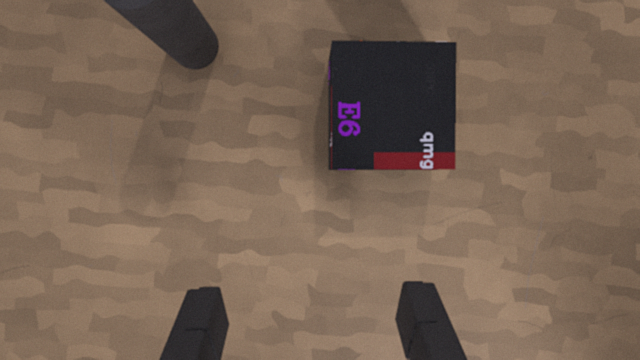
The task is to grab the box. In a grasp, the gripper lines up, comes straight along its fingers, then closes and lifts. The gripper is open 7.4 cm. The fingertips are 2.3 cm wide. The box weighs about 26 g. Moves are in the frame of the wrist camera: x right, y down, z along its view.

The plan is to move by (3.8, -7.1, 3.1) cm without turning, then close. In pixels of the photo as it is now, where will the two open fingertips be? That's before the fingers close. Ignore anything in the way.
(316, 147) and (455, 145)

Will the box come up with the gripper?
Yes.

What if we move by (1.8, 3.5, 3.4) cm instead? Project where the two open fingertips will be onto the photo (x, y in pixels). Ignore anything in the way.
(279, 345) and (416, 341)

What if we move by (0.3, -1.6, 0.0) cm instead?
(231, 269) and (404, 264)

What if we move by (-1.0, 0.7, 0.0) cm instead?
(200, 322) and (374, 316)
